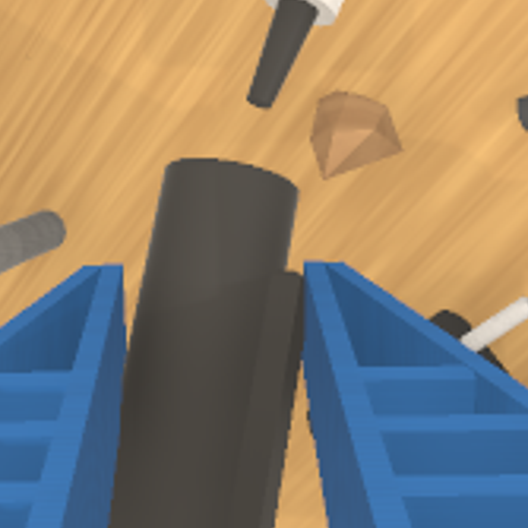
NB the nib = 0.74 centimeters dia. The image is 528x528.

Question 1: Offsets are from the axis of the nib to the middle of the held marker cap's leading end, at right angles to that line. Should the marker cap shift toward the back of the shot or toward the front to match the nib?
Toward the front

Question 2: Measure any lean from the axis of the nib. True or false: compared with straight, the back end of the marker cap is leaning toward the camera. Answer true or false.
true

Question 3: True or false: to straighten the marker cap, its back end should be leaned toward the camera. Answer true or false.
false

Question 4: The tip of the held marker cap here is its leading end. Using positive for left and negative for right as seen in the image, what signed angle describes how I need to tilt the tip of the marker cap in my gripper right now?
-11°
